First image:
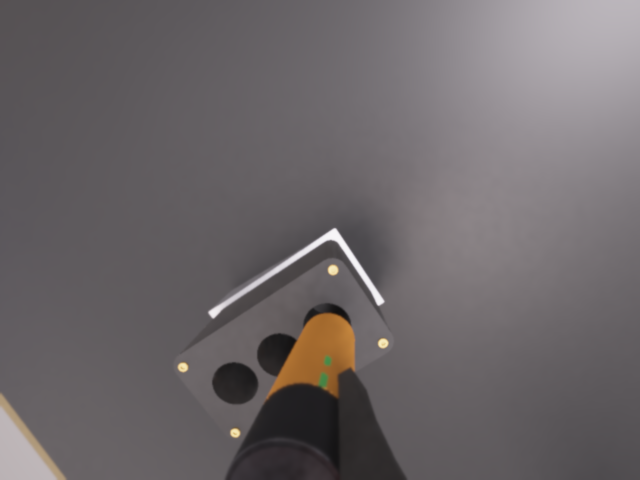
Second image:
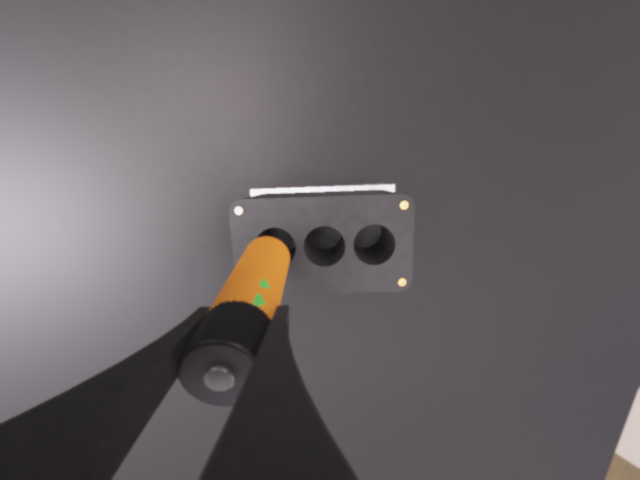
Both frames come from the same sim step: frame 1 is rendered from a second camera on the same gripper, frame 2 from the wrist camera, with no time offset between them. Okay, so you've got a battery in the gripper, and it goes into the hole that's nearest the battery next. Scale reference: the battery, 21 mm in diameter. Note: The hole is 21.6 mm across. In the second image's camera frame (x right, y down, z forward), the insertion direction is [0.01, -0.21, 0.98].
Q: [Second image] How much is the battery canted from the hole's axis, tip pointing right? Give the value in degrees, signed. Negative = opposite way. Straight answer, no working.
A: -1

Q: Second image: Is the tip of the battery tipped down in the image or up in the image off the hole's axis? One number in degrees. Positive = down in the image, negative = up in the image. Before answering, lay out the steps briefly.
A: Tip at (267, 257)
50 mm back along its center line: (240, 324)
If it were straight, that would be at (234, 302)
The difference has a component of 23.2 px down in the image
At about 3.05 px/mm, that's 23.2 / 3.05 = 7.6 mm
Its tail end leans asin(7.6 / 50) = 9° that way, so its tip points up in the image
Answer: -9
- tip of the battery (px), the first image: (328, 339)
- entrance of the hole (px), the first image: (327, 326)
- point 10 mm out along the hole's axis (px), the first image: (327, 336)
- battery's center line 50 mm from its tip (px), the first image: (306, 421)
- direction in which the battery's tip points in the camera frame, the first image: [0.11, -0.03, 0.99]
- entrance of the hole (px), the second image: (274, 248)
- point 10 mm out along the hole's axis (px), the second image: (271, 253)
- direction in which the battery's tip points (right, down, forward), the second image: [-0.01, -0.36, 0.93]
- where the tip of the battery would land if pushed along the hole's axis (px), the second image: (273, 249)
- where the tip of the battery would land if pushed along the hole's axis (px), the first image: (328, 323)
